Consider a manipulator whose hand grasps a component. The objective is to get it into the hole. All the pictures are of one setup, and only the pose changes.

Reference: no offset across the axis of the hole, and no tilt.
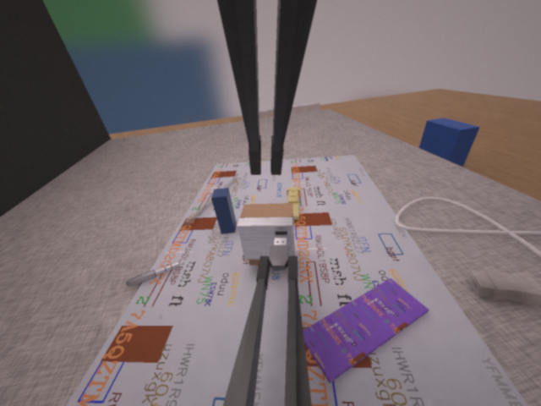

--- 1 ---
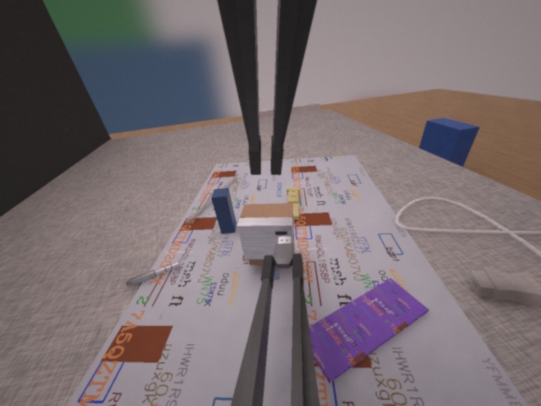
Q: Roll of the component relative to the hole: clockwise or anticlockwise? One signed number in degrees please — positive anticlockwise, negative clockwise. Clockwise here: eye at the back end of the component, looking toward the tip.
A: 1.6

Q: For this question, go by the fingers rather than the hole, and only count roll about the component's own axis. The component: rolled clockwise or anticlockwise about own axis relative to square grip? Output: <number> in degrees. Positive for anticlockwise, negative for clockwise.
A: -3.3

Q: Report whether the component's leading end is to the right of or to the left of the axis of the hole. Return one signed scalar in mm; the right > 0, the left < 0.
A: 4

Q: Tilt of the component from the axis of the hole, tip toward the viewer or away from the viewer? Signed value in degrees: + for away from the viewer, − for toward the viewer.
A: 0.0
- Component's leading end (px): (284, 238)
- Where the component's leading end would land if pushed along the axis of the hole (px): (285, 231)
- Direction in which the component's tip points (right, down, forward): [0.09, -0.57, 0.82]
